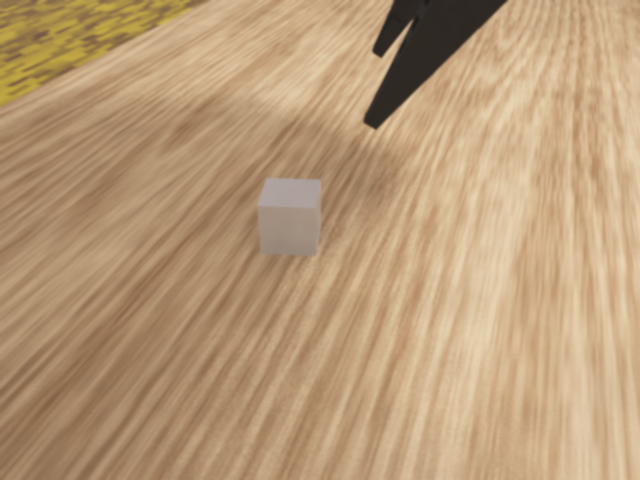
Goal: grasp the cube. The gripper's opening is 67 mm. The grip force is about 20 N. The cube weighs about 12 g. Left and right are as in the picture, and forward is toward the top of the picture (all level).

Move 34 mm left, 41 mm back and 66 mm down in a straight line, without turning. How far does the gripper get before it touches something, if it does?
About 59 mm
